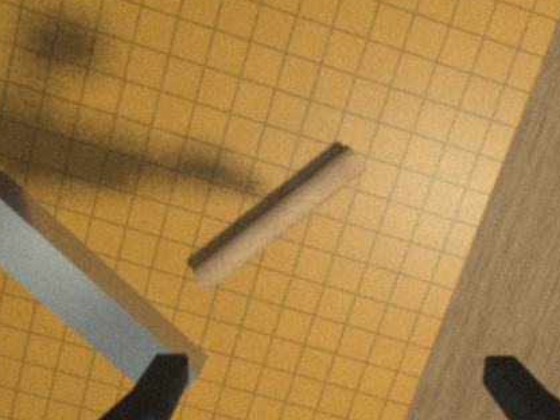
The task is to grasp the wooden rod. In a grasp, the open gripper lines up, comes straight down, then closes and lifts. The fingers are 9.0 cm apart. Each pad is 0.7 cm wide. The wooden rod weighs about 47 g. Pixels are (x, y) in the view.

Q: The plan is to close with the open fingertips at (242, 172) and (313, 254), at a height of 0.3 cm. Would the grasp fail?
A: No.
